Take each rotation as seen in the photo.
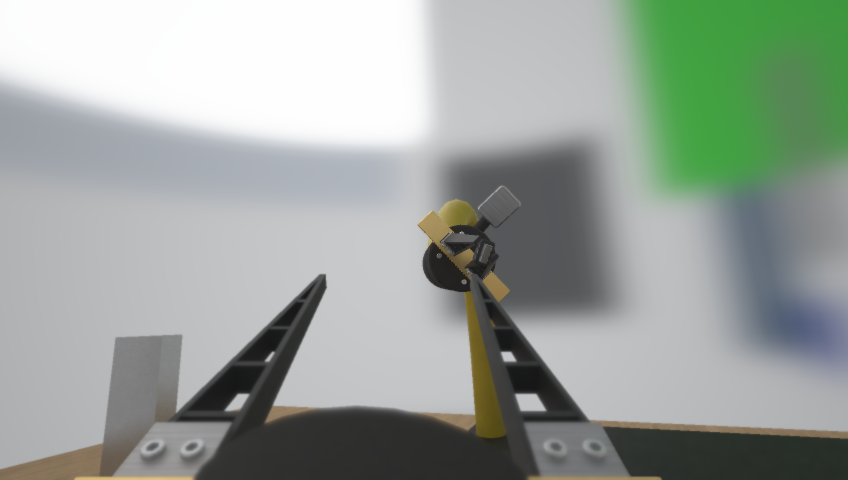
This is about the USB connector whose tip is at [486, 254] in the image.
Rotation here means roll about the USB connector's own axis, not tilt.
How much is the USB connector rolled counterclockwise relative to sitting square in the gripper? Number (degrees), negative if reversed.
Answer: +28

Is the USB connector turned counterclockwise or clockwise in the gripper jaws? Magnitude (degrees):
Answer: 28° counterclockwise
